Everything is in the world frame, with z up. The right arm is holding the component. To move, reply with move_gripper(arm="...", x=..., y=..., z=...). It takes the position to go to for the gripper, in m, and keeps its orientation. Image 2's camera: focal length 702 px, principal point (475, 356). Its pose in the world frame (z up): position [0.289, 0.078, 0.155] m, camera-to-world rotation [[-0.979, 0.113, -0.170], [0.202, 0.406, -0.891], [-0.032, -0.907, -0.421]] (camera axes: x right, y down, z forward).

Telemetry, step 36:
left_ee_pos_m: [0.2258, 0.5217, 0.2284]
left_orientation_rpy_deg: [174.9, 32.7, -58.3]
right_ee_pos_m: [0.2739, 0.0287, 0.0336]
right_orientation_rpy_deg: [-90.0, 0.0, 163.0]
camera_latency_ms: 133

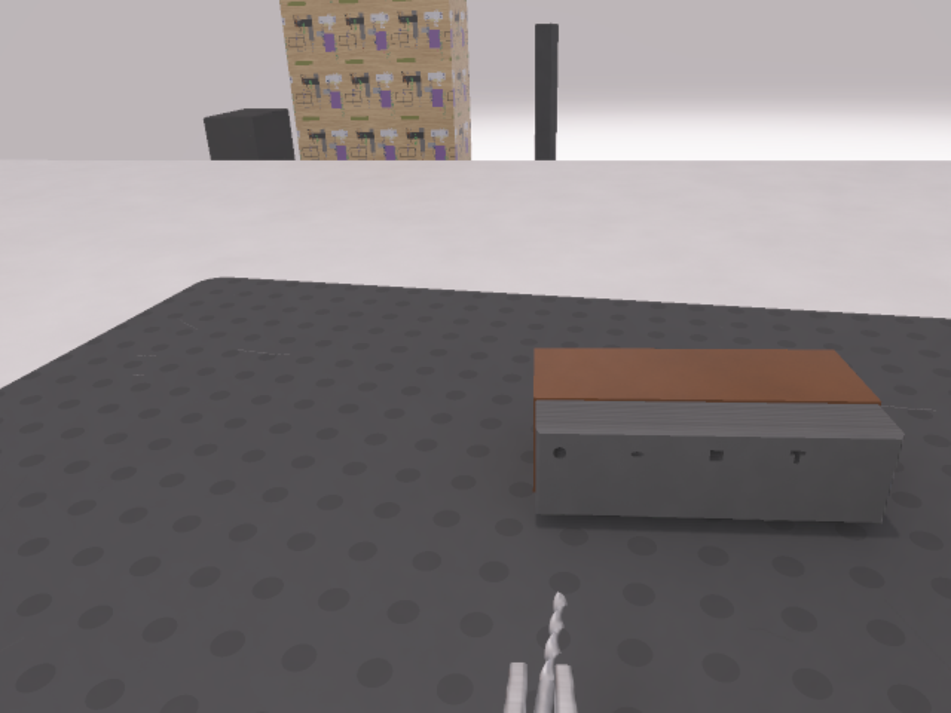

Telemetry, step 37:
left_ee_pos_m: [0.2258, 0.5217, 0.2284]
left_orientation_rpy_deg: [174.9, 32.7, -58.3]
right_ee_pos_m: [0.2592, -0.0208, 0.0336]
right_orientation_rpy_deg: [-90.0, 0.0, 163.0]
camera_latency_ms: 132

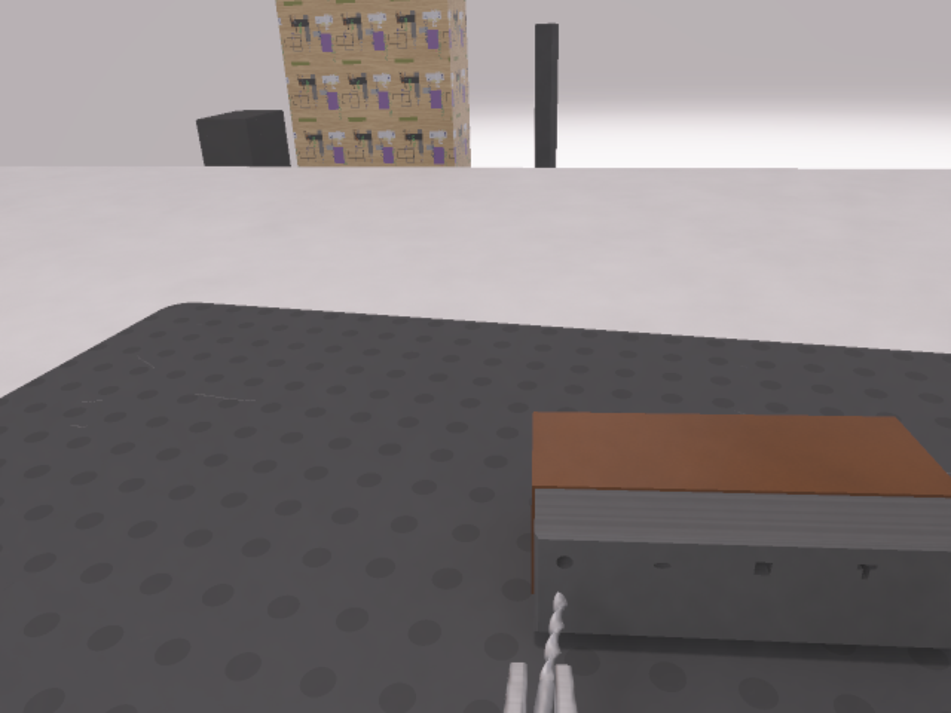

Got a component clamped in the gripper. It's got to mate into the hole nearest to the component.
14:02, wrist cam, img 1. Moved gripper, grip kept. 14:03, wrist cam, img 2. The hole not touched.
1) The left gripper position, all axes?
[0.2258, 0.5217, 0.2284]

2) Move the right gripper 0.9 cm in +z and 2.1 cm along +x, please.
move_gripper(arm="right", x=0.2802, y=-0.0208, z=0.0426)
